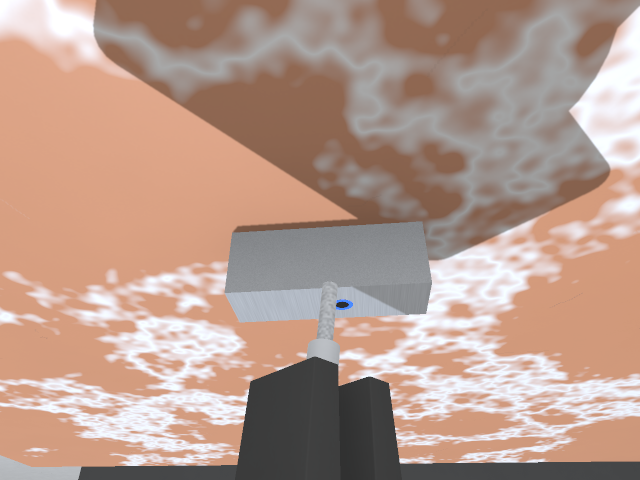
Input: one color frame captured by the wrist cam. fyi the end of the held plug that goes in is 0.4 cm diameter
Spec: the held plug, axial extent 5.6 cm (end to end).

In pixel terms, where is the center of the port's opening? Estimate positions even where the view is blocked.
(342, 304)
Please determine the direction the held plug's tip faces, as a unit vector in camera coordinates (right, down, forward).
[0.10, -0.76, 0.64]
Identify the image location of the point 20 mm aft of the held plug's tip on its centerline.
(323, 354)
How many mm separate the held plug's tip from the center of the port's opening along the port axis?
8.2 mm
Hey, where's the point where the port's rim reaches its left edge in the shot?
(335, 304)
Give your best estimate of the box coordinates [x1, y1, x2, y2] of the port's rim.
[335, 301, 348, 307]
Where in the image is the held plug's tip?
(330, 284)
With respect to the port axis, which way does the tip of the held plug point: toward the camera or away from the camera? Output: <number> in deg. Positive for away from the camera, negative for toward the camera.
+5
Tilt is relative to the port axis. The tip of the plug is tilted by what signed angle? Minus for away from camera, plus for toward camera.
-5°
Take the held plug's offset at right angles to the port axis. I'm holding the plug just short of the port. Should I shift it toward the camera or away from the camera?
I should shift it away from the camera.
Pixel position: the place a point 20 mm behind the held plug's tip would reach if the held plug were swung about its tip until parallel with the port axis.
(331, 357)
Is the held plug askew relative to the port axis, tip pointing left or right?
right
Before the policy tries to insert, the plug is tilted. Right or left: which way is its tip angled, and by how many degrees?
Right, 6 degrees
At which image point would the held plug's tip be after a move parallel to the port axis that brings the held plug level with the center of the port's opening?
(329, 257)
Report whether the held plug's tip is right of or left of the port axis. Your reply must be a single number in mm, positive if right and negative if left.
-3.2
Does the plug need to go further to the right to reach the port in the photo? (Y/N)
Y
